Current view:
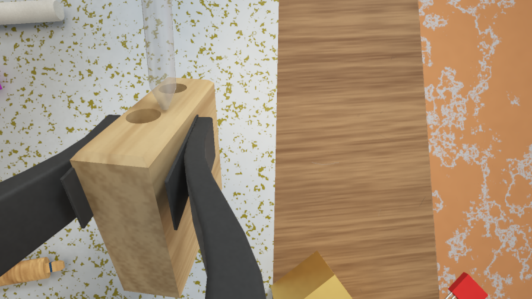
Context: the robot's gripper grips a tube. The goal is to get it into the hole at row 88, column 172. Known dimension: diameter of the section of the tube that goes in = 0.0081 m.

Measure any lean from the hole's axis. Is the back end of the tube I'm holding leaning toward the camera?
No.
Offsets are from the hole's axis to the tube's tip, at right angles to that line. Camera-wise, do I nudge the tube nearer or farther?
farther
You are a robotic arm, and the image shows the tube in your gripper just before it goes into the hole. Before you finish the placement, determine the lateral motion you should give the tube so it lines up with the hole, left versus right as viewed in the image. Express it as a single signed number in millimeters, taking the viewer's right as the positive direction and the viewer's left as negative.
+4 mm
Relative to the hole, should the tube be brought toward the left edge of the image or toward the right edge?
It should be brought toward the right edge.
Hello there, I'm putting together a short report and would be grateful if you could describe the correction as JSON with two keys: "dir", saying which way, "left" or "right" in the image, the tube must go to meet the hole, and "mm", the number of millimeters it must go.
{"dir": "right", "mm": 4}
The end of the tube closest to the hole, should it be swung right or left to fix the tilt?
It should be swung right.
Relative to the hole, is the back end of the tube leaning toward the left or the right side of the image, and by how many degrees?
Toward the right side, 5 degrees
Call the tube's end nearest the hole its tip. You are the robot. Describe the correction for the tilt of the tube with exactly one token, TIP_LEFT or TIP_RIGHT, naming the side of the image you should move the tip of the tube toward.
TIP_RIGHT
